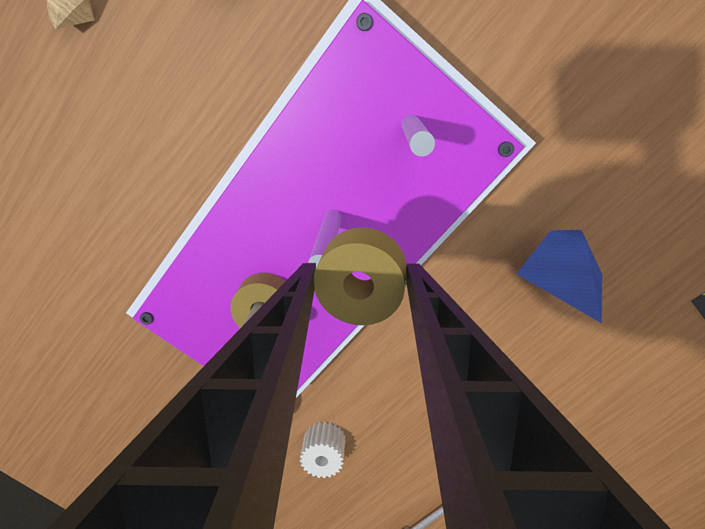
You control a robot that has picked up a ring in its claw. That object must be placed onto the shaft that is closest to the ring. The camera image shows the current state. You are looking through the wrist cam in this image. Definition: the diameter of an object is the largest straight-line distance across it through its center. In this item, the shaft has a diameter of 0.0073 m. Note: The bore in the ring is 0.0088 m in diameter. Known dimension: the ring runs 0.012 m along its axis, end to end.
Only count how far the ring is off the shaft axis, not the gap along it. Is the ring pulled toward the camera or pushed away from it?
pulled
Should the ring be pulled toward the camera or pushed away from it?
pushed
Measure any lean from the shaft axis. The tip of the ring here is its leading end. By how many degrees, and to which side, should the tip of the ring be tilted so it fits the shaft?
5° to the left
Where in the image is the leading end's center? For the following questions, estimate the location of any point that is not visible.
(363, 267)
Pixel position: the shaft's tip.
(319, 265)
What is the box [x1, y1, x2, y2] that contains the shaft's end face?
[307, 254, 330, 275]
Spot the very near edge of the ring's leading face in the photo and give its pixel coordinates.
(371, 228)
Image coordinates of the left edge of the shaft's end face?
(308, 263)
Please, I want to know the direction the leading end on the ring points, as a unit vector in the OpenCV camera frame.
[0.14, -0.42, 0.90]
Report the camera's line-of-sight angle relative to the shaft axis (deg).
23 degrees
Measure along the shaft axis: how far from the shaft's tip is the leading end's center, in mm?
8.9 mm
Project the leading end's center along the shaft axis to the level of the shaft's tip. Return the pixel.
(364, 256)
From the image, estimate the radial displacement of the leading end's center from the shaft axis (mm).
15.0 mm
